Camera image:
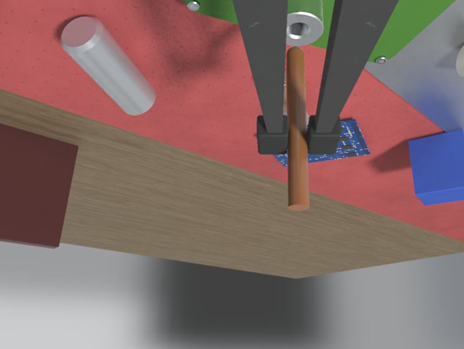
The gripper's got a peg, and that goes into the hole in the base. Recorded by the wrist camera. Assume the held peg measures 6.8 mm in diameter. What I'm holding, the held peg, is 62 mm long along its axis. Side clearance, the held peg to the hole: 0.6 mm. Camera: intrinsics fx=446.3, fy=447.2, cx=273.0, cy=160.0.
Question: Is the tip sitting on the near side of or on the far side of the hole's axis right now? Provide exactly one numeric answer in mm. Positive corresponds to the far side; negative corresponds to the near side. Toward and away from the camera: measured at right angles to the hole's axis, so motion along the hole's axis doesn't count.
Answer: -2.8
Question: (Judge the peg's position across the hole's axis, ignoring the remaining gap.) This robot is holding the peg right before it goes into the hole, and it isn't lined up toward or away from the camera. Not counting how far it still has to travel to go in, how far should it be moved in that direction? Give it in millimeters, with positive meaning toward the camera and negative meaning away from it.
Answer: -2.8 mm
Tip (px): (295, 47)
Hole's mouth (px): (298, 30)
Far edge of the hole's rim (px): (298, 37)
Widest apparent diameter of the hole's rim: 20 px
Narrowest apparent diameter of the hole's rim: 14 px
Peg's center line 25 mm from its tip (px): (296, 106)
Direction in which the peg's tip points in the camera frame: [0.00, -0.92, 0.39]
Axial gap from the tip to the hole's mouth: 10.2 mm
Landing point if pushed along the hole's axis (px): (294, 26)
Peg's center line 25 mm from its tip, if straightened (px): (296, 106)
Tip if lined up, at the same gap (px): (298, 52)
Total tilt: 0.5°
